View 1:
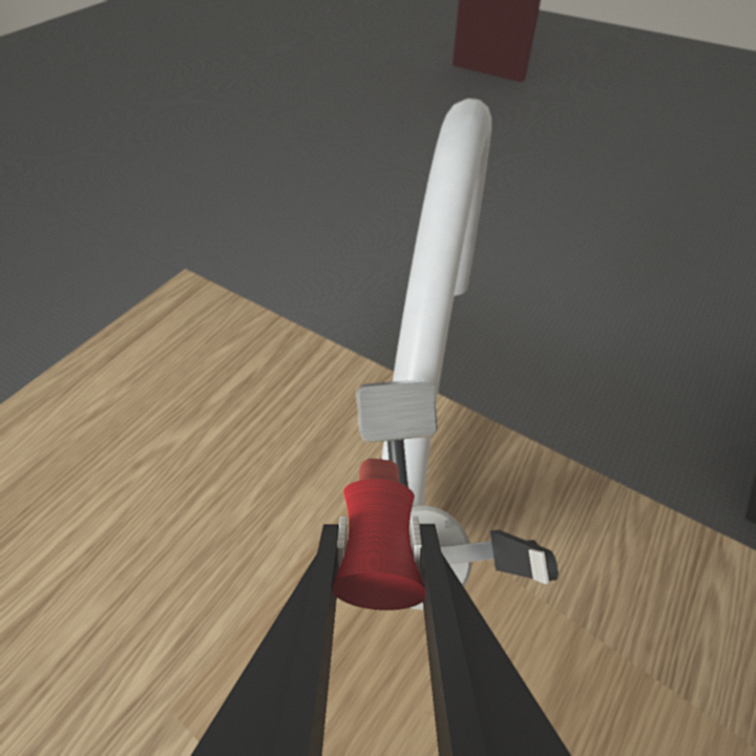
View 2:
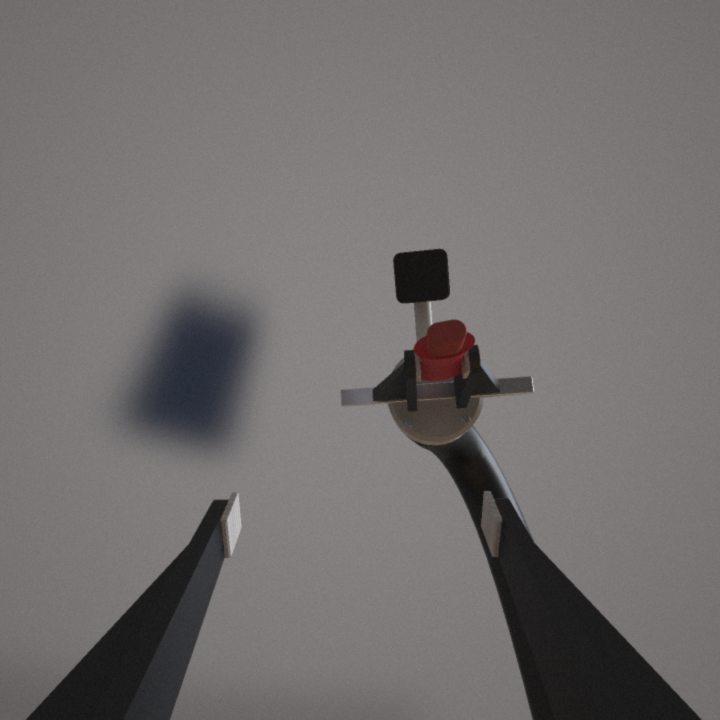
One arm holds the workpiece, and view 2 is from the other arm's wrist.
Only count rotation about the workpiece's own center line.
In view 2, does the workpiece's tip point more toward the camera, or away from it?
Toward

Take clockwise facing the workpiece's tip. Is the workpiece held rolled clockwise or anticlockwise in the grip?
Anticlockwise

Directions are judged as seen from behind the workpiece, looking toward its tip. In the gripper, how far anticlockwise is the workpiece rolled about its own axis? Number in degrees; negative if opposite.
-5.9
